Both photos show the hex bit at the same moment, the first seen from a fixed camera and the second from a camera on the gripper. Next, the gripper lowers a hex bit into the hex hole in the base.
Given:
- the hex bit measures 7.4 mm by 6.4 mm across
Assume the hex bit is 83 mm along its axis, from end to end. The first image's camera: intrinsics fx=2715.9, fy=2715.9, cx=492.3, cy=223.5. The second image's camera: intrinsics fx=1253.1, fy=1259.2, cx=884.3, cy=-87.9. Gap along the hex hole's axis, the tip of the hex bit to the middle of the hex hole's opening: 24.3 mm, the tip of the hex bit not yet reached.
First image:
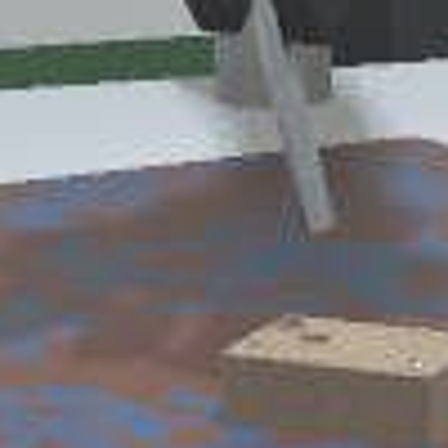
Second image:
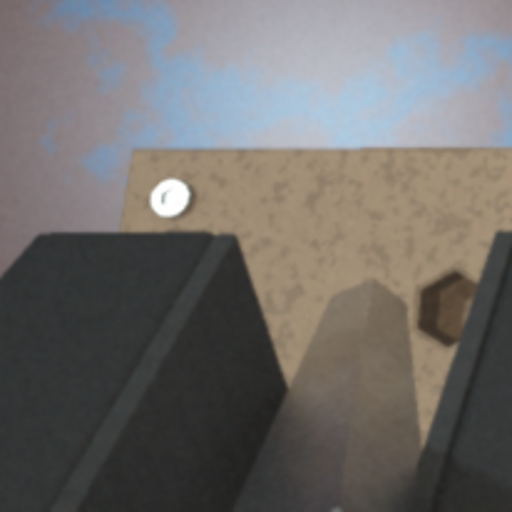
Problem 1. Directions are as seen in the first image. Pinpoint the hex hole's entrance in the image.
[313, 337]
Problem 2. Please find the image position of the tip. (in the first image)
[319, 231]
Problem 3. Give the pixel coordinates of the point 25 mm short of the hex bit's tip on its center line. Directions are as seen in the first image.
[293, 121]
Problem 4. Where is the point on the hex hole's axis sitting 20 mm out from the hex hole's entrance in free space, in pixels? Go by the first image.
[311, 250]
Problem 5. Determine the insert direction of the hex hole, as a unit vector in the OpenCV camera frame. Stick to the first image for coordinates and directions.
[0.01, 0.97, 0.24]
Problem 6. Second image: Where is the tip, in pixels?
[364, 320]
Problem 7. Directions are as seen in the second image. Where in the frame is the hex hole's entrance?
[450, 308]
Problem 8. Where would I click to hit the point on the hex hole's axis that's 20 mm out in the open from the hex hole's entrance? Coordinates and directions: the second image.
[397, 308]
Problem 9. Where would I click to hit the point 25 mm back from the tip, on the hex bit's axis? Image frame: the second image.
[357, 360]
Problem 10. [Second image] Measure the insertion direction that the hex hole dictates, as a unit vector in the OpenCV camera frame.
[-0.08, 0.30, 0.95]
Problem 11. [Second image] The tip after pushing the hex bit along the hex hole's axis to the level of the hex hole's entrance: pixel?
[435, 319]
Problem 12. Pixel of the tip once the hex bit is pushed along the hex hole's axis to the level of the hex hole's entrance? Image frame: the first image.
[322, 336]
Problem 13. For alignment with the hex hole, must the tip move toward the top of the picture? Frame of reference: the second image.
Yes
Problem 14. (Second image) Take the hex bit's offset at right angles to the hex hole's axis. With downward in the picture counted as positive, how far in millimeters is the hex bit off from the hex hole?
+1.1 mm
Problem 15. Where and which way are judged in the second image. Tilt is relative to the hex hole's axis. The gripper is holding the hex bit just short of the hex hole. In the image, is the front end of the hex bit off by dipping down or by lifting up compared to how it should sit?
up
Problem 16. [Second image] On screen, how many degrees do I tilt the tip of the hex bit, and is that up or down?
6°, down
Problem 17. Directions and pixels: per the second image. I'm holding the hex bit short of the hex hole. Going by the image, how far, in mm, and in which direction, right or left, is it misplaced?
1.6 mm, left
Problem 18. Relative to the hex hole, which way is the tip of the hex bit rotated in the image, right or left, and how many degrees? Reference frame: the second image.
Left, 16 degrees
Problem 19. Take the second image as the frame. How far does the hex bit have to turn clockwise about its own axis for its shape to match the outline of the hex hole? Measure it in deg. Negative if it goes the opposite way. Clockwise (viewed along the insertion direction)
-7
